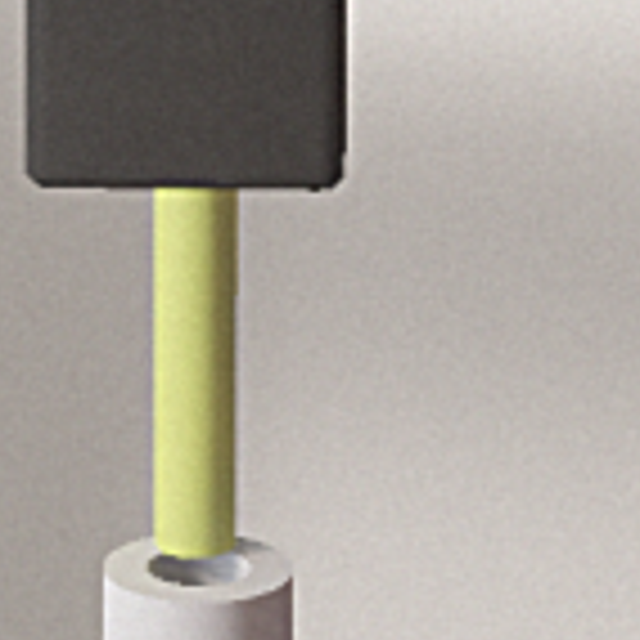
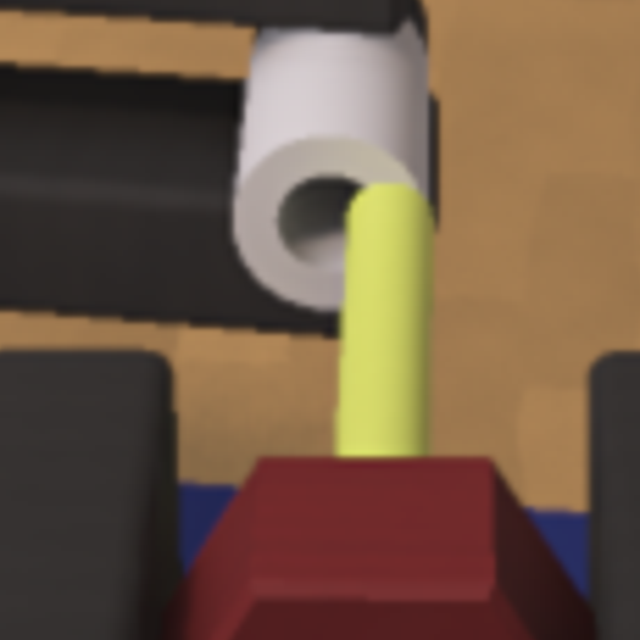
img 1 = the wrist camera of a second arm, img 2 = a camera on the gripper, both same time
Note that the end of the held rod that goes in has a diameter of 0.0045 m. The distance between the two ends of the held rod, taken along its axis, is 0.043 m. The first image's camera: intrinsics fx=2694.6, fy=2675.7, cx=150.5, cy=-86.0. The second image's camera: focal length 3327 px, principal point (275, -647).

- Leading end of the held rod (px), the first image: (195, 543)
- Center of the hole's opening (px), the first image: (198, 566)
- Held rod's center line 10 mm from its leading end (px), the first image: (196, 367)
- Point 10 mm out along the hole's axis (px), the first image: (198, 387)
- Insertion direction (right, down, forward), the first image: [0.00, 0.99, 0.13]
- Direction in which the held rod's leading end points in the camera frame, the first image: [0.00, 0.99, 0.13]
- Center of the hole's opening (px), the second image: (330, 222)
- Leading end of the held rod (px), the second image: (390, 220)
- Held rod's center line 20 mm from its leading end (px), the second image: (384, 441)
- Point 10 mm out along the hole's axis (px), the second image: (323, 326)
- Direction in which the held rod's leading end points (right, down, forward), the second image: [0.05, -0.27, 0.96]
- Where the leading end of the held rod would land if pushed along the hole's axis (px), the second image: (390, 219)
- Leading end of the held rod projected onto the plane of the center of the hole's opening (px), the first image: (195, 545)

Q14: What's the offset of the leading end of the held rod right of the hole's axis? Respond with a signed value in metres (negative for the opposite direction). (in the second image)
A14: 0.0032

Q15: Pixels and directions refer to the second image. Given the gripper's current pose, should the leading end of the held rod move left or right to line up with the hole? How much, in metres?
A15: 0.0032 m left
